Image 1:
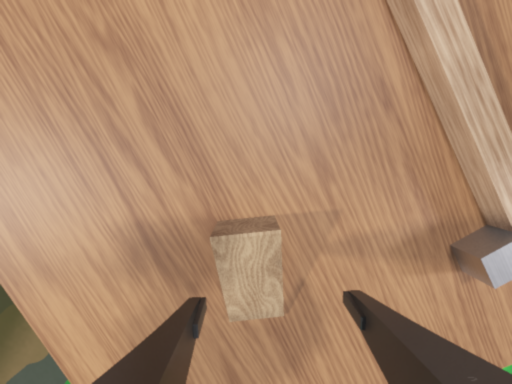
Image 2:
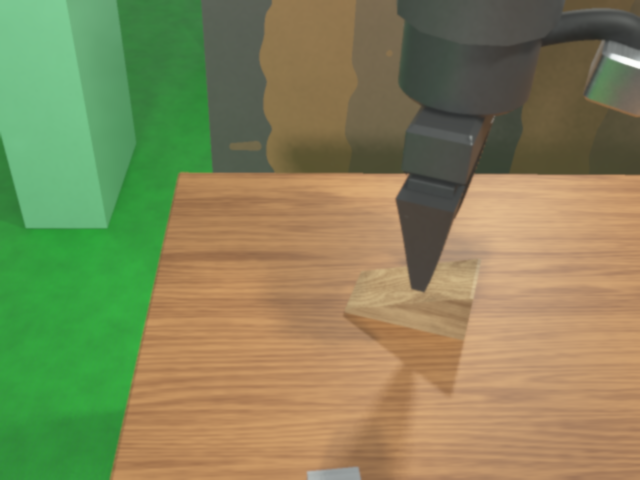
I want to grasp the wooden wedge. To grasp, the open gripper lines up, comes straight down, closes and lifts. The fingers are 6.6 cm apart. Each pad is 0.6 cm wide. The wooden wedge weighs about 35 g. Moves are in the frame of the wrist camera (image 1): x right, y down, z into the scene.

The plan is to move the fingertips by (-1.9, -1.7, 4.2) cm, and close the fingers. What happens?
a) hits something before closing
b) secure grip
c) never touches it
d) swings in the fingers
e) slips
b
